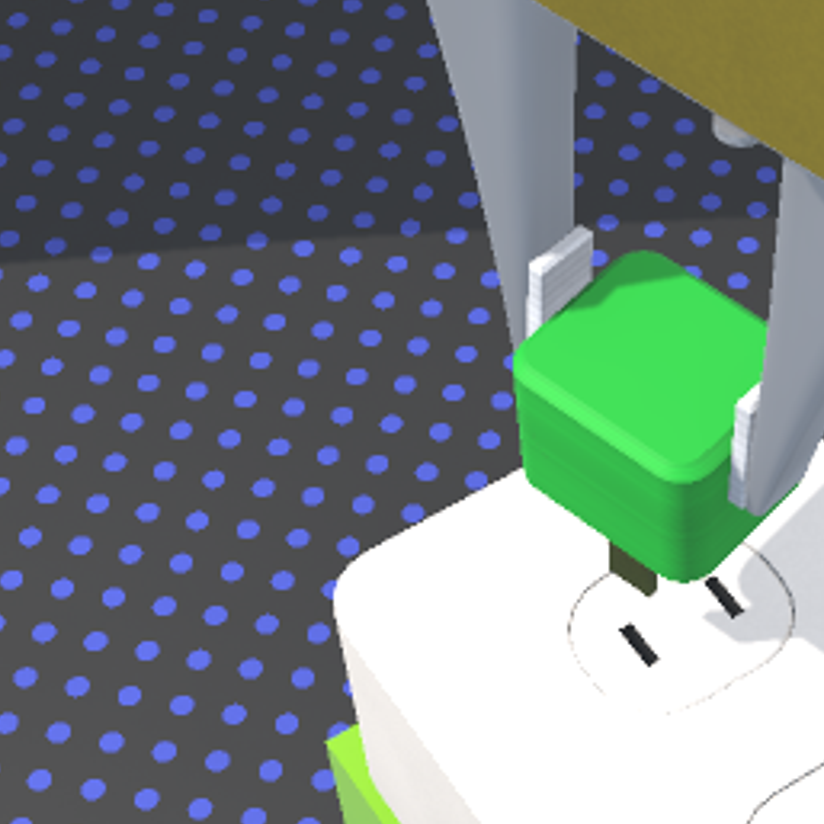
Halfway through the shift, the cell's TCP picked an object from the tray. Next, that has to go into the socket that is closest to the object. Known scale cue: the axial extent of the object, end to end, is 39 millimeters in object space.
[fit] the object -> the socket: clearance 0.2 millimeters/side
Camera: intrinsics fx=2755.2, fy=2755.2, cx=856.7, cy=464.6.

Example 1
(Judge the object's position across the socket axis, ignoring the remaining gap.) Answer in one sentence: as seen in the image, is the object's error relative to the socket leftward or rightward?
Its error is leftward.

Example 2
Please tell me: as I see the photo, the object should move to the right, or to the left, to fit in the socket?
To the right

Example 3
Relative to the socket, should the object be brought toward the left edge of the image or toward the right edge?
It should be brought toward the right edge.

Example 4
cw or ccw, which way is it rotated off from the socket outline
ccw

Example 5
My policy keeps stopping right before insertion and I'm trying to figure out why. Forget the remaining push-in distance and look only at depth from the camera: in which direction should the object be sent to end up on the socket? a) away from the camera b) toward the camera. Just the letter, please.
b

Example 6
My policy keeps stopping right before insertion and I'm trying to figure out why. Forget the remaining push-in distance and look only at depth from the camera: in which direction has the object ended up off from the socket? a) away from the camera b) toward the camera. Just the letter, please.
a
